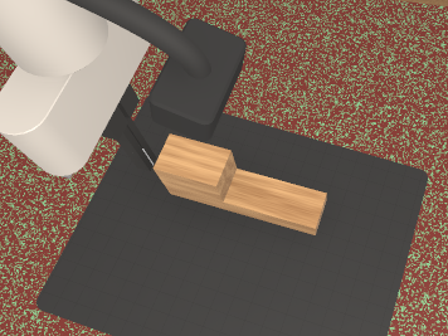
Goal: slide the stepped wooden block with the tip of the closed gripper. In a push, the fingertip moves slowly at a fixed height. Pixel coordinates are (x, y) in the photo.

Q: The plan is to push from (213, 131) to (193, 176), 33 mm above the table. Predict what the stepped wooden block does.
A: It slides, and turns counterclockwise by about 25° (seen from above).

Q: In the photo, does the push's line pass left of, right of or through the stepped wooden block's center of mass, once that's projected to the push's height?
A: Left of it

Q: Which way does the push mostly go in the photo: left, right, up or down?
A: down
